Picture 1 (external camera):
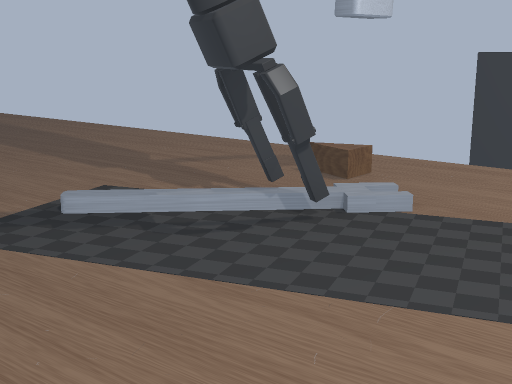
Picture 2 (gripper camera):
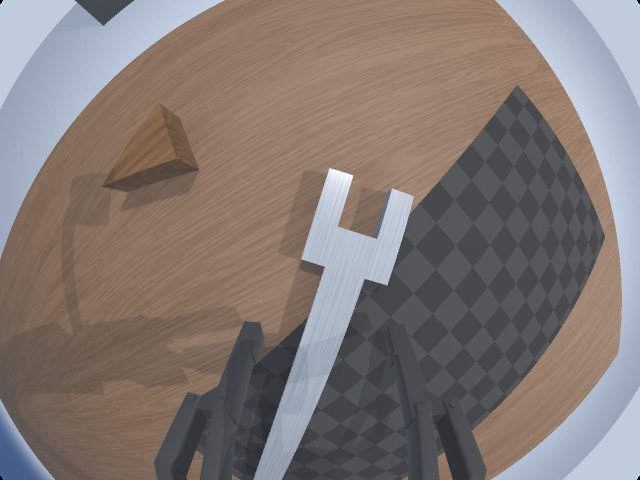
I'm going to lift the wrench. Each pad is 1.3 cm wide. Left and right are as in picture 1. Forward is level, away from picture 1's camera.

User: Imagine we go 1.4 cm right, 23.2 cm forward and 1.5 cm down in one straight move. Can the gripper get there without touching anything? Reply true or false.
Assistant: false
